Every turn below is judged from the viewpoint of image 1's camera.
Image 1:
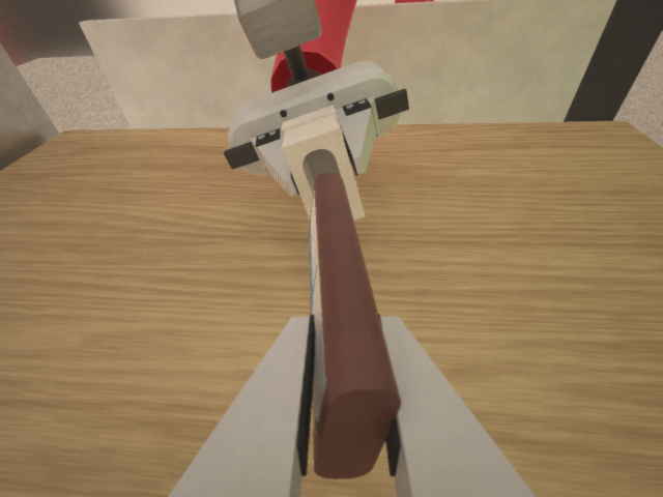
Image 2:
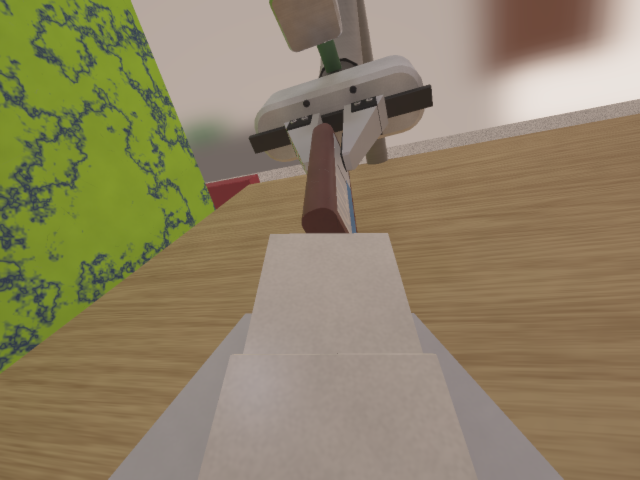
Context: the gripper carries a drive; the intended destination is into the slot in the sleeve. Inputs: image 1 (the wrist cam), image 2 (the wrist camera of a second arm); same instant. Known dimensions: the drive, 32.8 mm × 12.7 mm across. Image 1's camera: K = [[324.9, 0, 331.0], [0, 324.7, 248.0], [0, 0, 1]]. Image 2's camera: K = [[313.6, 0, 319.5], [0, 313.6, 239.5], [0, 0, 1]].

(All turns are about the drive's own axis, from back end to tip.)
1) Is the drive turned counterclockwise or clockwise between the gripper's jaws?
clockwise
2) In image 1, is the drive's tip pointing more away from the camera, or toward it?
away
